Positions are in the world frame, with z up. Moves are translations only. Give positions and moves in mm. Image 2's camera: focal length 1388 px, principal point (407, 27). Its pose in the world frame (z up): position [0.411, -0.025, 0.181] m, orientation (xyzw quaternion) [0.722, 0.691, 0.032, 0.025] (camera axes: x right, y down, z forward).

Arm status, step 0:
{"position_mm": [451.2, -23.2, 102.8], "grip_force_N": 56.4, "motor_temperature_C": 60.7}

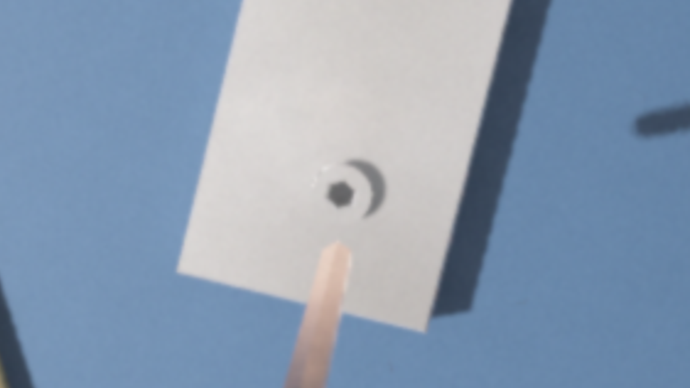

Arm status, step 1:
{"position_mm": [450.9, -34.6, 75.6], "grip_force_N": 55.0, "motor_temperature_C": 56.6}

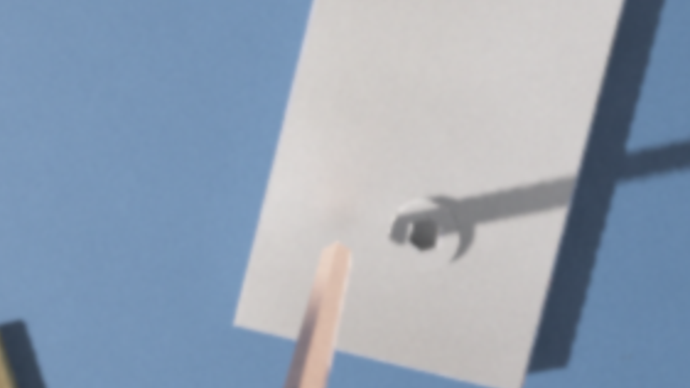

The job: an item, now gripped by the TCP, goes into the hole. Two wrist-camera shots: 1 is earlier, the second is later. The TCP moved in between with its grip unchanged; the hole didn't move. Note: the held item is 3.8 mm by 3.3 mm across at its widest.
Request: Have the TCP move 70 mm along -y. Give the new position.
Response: [450.9, -104.6, 75.6]
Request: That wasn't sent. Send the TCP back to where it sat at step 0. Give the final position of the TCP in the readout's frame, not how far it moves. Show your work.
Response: Now at [450.9, -34.6, 75.6]
Move by [0.3, 11.4, 27.2]
x: 450.9 + 0.3 = 451.2
y: -34.6 + 11.4 = -23.2
z: 75.6 + 27.2 = 102.8
So: [451.2, -23.2, 102.8]
